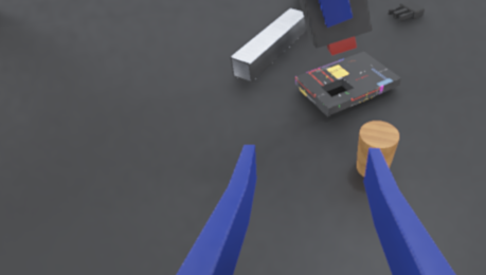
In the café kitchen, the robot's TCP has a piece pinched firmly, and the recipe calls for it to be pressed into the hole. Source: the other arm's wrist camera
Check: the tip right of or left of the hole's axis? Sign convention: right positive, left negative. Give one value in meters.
0.0012
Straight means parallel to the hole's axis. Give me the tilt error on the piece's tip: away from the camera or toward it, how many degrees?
Toward the camera, 11°
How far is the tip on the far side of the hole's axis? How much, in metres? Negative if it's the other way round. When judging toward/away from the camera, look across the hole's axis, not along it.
0.0057
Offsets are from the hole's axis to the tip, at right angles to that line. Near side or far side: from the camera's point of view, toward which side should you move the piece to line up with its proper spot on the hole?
Near side
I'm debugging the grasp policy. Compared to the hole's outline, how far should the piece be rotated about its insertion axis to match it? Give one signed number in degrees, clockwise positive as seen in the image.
-22°
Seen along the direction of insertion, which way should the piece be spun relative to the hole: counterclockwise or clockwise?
It should be spun counterclockwise.
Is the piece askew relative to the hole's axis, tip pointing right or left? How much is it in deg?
right, 17°
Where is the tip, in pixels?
(342, 49)
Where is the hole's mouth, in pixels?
(337, 87)
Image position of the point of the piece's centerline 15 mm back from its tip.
(338, 29)
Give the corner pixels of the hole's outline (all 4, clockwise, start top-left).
(320, 86), (342, 78), (354, 88), (331, 97)
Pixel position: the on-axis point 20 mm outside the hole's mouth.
(339, 65)
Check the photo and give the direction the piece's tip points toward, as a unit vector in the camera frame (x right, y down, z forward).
[0.27, 0.81, 0.53]
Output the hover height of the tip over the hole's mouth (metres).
0.0309 m
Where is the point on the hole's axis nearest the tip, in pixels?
(340, 53)
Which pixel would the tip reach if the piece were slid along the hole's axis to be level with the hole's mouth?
(339, 83)
